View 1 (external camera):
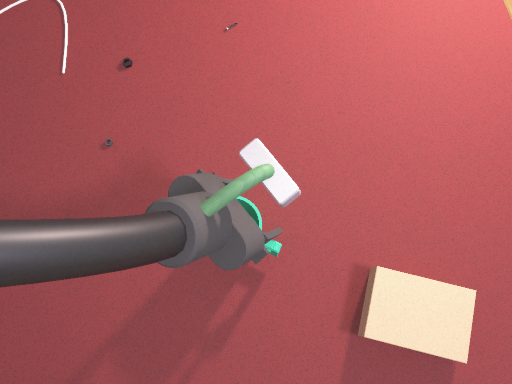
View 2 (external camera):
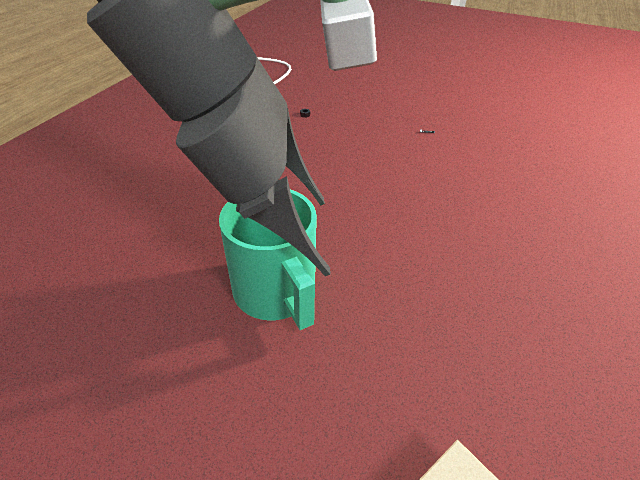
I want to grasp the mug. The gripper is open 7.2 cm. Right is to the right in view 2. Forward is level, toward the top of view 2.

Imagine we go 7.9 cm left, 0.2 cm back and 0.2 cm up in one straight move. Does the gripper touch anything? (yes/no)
yes
